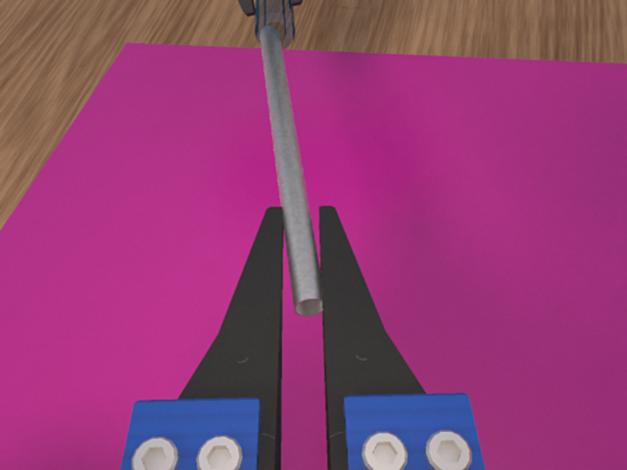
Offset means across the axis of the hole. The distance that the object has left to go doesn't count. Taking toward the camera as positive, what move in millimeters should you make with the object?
0.6 mm
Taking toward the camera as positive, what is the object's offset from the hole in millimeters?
-0.6 mm
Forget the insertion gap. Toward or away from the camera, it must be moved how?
Toward the camera
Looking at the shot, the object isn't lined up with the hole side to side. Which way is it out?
Left
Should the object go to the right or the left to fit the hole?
It should go to the right.
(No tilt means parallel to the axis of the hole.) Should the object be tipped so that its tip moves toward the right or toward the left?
Its tip should move toward the right.
